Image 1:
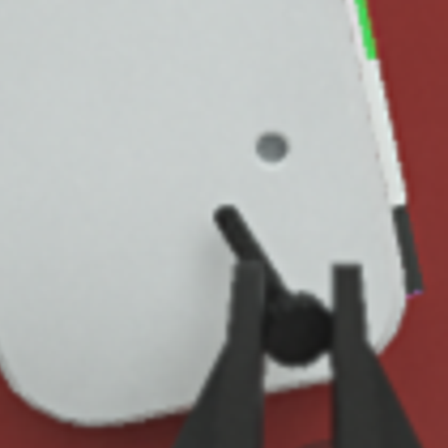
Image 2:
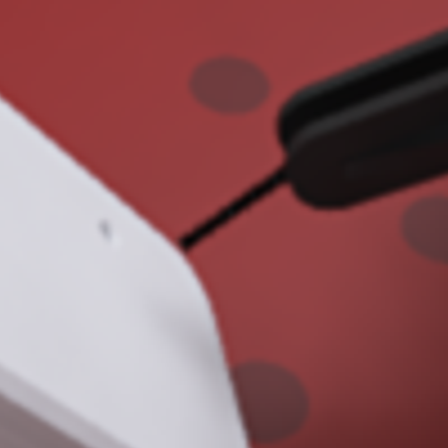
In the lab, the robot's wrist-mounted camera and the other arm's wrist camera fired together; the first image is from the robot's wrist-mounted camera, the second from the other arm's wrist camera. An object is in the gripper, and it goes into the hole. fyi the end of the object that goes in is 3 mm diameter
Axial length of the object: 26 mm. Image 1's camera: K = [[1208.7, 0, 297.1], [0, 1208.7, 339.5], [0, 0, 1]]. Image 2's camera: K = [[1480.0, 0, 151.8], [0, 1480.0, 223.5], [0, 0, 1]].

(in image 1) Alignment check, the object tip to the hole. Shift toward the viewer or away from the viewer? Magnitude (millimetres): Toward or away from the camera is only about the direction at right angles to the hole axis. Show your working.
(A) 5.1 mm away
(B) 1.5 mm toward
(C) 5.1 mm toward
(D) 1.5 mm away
Image 1: leading end at [225, 215], hole at [271, 150]
Image 2: leading end at [180, 246], hole at [109, 233]
Let g be the gap along the axis, d the offset away from image 1's camera, and s the offset to the right in image 1
s ≈ -4.4 mm
In image 1 it looks 7.4 mm out along the axis: 0.31 g + 0.95 d + 0.05 s = 7.4
In image 2 it looks 7.9 mm out along the axis: 0.94 g + 0.17 d + 0.3 s = 7.9
Solving: g = 8.9 mm, d = 5.1 mm
Final answer: C
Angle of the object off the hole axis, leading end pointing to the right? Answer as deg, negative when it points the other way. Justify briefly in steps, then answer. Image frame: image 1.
Leading end at [225, 215]
20 mm back along its center line: [281, 305]
If it were straight, that would be at [214, 290]
The difference has a component of 68.4 px to the right
At about 10.36 px/mm, that's 68.4 / 10.36 = 6.6 mm
Its tail end leans asin(6.6 / 20) = 19° that way, so its leading end points to the left
Final answer: -19
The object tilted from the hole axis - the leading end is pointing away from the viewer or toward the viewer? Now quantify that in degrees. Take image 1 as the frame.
4° toward
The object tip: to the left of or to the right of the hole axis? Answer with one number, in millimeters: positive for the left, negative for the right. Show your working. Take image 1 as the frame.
Leading end at [225, 215], hole at [271, 150]
Gap along the axis ≈ 8.9 mm
Pushed straight in, it lands at [229, 187]
Its miss has a component of 37.9 px to the left
Scale that way ≈ 8.61 px/mm
Offset = 37.9 / 8.61 = 4.4 mm
Final answer: 4.4
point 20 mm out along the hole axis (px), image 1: [267, 212]
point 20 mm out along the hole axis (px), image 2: [225, 168]
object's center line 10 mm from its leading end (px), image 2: [237, 206]
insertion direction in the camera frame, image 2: [-0.83, 0.46, 0.32]
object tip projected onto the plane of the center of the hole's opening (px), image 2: [128, 275]
